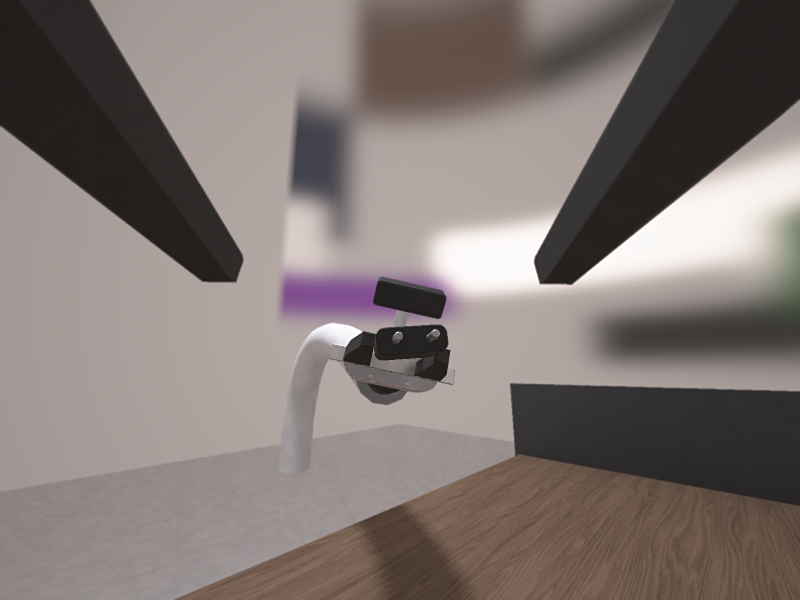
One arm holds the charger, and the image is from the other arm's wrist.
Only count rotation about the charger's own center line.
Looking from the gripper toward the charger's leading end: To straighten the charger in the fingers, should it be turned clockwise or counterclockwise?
Counterclockwise
